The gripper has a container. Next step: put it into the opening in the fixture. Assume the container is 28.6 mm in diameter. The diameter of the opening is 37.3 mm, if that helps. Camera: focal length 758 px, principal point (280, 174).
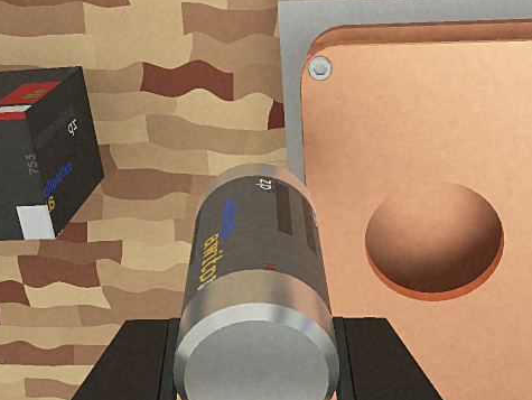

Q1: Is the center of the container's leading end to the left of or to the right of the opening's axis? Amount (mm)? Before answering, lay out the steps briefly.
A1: Leading end at (256, 213), opening at (433, 243)
Gap along the axis ≈ 20.0 mm
Pushed straight in, it lands at (266, 179)
Its miss has a component of 170.5 px to the left
Scale that way ≈ 3.72 px/mm
Offset = 170.5 / 3.72 = 45.8 mm
=> 45.8 mm left
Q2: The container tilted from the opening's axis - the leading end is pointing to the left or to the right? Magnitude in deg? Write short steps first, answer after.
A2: Leading end at (256, 213)
50 mm back along its center line: (256, 336)
If it were straight, that would be at (218, 335)
The difference has a component of 37.6 px to the right
At about 5.37 px/mm, that's 37.6 / 5.37 = 7.0 mm
Its tail end leans asin(7.0 / 50) = 8° that way, so its leading end points to the left
=> 8° left
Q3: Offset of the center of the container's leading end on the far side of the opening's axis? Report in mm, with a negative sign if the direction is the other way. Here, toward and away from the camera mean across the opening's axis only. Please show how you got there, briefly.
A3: Leading end at (256, 213), opening at (433, 243)
Gap along the axis ≈ 20.0 mm
Pushed straight in, it lands at (266, 179)
Its miss has a component of 53.2 px nearer to the camera
Scale that way ≈ 3.31 px/mm
Offset = 53.2 / 3.31 = 16.1 mm
=> -16.1
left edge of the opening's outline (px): (364, 238)
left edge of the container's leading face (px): (206, 213)
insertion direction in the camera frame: [0.11, -0.40, 0.91]
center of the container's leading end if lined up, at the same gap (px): (439, 282)
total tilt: 8°
